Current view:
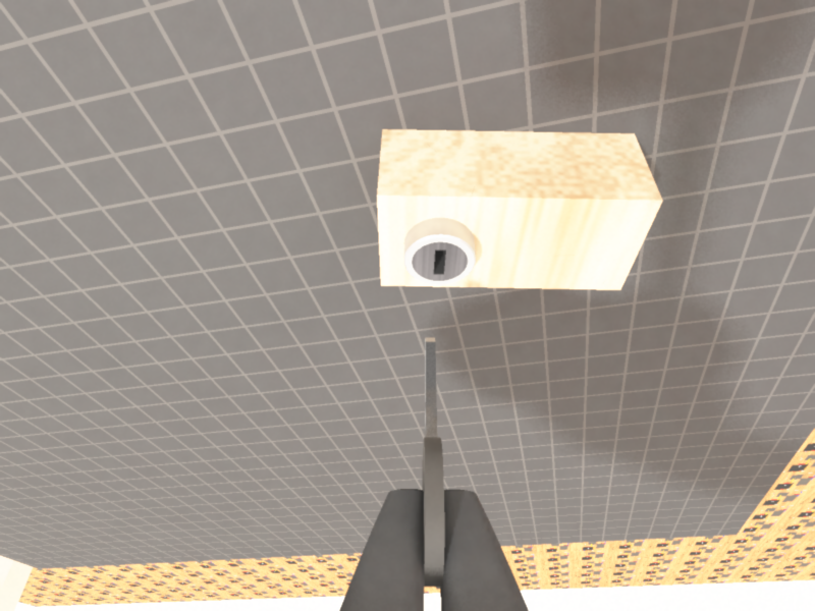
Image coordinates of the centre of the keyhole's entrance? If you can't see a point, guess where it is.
[439, 262]
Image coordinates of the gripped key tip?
[429, 340]
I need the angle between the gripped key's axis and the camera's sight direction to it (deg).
56 degrees
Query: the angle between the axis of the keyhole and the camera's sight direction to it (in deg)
46 degrees
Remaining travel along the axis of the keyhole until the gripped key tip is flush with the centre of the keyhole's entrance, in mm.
23.4 mm
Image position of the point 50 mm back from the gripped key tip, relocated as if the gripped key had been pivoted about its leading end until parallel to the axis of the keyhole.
[432, 576]
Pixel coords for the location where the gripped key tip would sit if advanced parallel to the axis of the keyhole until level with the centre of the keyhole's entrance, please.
[428, 266]
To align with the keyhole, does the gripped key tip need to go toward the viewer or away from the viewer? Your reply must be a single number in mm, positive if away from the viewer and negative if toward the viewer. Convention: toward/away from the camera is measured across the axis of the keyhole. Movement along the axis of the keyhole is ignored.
-1.6
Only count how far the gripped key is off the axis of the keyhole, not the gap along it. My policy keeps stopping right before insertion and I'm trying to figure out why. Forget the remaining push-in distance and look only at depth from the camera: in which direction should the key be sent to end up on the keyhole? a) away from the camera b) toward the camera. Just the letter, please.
b
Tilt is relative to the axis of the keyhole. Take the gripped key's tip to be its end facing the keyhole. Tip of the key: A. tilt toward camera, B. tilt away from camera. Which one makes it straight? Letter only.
B
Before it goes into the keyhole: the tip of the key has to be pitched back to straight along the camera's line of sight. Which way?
Away from the lens
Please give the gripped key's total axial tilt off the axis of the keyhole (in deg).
2 degrees
